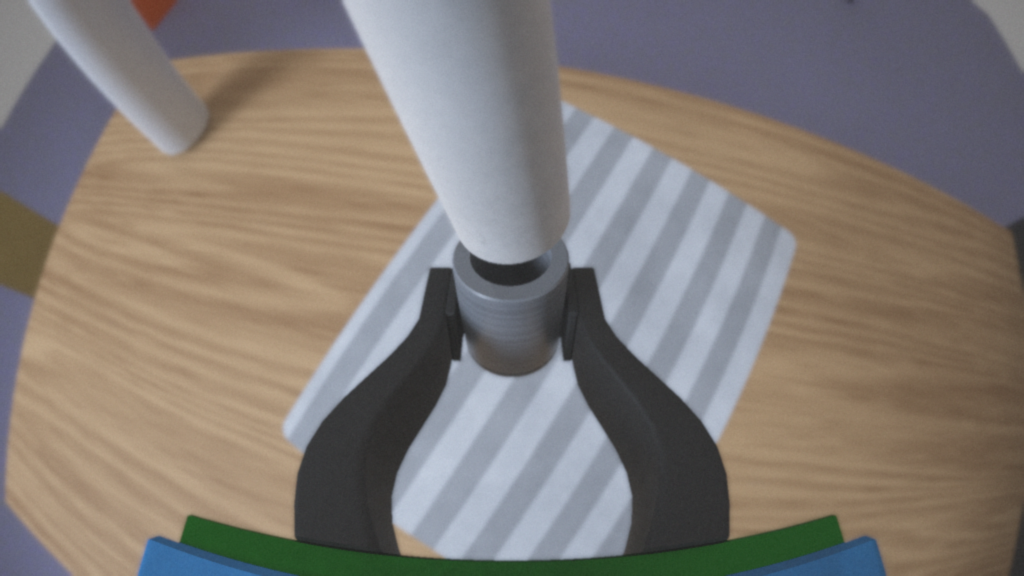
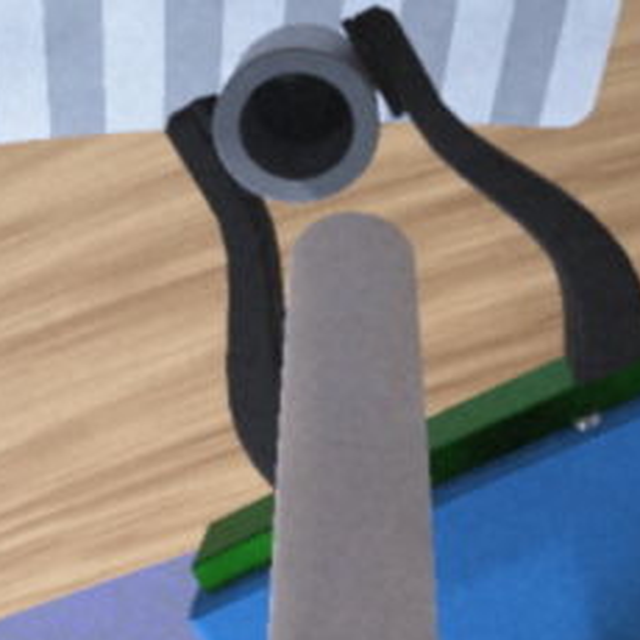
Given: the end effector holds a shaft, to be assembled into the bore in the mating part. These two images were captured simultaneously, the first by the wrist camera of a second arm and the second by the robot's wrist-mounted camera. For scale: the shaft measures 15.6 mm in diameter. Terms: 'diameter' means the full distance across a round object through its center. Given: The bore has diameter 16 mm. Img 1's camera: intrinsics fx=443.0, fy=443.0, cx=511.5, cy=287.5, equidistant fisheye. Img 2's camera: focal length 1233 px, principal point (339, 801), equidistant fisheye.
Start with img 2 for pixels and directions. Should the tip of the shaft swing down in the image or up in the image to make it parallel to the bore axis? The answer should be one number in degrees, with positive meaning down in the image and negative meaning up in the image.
+17.2
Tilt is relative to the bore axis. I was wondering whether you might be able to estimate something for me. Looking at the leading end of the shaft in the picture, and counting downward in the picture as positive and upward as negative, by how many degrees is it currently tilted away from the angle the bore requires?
-17.2°
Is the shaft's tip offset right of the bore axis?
yes
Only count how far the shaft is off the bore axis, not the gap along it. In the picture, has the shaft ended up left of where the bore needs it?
No
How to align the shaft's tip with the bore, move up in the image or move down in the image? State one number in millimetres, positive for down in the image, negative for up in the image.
-12.9
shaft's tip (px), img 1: (511, 211)
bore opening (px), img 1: (510, 254)
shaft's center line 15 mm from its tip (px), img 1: (489, 133)
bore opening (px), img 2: (296, 126)
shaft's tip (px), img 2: (352, 263)
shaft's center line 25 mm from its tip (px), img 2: (352, 392)
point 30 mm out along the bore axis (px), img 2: (286, 177)
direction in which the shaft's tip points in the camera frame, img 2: [0.01, -0.87, 0.50]
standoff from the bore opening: 23.7 mm
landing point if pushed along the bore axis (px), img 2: (352, 213)
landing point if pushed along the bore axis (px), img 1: (513, 317)
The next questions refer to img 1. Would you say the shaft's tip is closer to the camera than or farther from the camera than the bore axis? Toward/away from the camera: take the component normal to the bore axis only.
closer
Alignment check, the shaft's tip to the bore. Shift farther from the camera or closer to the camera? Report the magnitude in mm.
15.0 mm farther
